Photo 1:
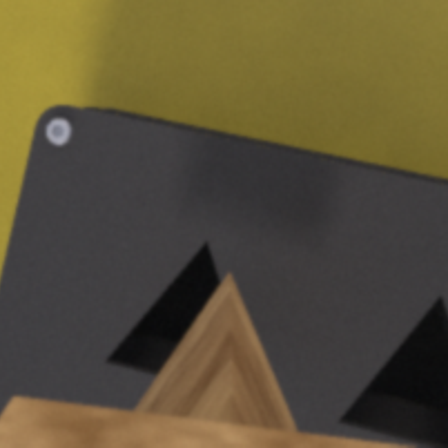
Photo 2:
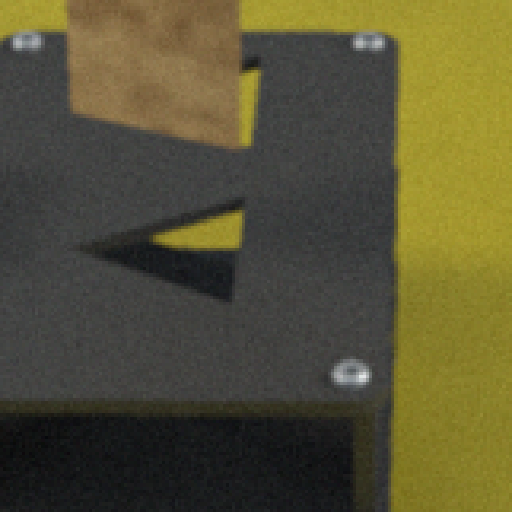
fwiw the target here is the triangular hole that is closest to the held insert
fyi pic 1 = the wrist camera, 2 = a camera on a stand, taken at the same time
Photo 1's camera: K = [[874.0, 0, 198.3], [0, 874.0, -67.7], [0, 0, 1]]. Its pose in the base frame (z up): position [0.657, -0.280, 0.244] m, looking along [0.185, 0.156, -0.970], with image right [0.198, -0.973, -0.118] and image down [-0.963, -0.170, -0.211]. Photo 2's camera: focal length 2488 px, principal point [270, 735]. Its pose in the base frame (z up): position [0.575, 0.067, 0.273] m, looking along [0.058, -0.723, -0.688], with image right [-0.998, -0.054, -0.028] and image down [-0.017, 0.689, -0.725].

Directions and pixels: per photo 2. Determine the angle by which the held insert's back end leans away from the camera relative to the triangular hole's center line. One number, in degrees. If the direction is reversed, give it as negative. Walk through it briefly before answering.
If it were straight, the held insert would be seen about 61° from end-on
It's seen about 66° from end-on
Its back end leans 66 - 61 = 5° further from the camera, so its tip points nearer to the camera
Answer: 5

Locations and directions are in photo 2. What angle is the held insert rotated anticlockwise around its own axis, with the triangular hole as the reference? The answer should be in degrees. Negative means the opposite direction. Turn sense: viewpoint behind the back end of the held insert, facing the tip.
5

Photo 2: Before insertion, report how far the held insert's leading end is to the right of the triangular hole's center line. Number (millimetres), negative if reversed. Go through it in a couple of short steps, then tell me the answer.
Tip at [182, 110], triangular hole at [181, 248]
Gap along the axis ≈ 19.5 mm
Pushed straight in, it lands at [189, 220]
Its miss has a component of 9.2 px to the right
Scale that way ≈ 6.37 px/mm
Offset = 9.2 / 6.37 = 1.4 mm
Answer: 1.4

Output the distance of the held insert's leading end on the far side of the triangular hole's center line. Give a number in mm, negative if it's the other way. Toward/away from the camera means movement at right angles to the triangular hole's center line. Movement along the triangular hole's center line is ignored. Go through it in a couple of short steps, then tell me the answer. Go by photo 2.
Photo 2: tip at [182, 110], triangular hole at [181, 248]
Photo 1: tip at [219, 374], triangular hole at [189, 333]
Let g be the gap along the axis, d the offset away from photo 2's camera, and s the offset to the right in photo 2
s ≈ 1.4 mm
In photo 2 it looks 20.7 mm out along the axis: 0.84 g + 0.53 d = 20.7
In photo 1 it looks 7.9 mm across the axis (right is positive): 0.9 d + 0.43 s = 7.9
Solving: g = 19.5 mm, d = 8.1 mm
Answer: 8.1
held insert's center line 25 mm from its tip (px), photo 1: [218, 431]
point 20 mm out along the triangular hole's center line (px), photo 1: [174, 360]
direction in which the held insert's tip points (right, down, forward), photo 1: [0.03, 0.17, 0.98]
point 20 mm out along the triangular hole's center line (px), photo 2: [174, 134]
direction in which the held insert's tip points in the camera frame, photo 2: [0.00, 0.79, 0.62]
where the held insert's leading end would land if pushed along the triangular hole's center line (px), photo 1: [229, 346]

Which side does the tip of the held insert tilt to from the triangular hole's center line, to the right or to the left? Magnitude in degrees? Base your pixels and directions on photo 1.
left, 5 deg

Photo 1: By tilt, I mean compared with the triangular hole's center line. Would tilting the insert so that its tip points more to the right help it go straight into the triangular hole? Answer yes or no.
yes

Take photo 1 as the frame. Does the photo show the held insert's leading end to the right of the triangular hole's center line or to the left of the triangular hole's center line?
right
